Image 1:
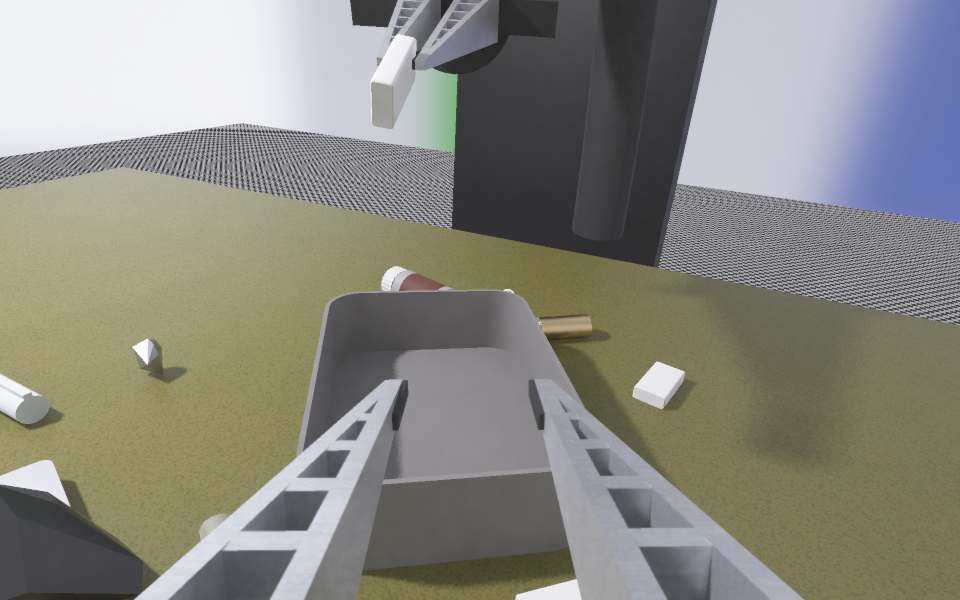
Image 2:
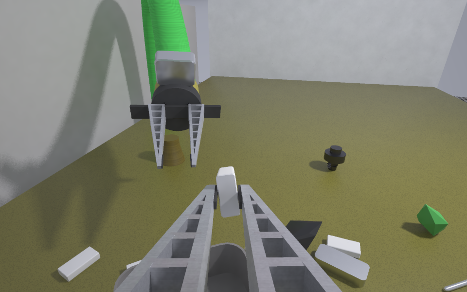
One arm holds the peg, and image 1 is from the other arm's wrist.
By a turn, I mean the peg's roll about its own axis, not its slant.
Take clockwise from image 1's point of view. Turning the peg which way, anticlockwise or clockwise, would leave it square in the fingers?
Anticlockwise
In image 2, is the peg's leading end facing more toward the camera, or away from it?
Away
